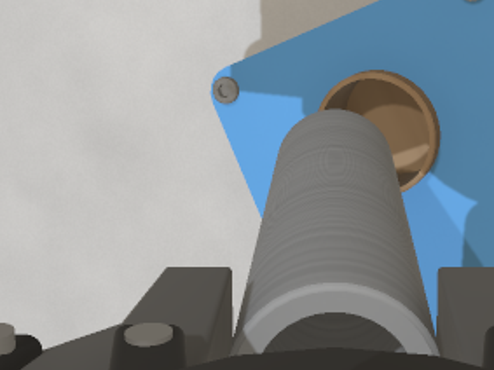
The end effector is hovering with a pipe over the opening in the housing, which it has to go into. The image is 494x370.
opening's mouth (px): (373, 135)
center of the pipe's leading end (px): (334, 166)
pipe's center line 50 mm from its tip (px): (334, 235)
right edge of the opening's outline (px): (429, 140)
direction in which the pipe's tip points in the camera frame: [0.00, -0.18, 0.98]
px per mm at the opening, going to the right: 4.0
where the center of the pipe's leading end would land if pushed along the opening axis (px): (374, 139)

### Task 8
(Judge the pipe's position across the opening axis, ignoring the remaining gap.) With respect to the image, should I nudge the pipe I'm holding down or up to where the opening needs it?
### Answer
up

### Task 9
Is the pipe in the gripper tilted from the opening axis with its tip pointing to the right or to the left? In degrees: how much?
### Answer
left, 21°
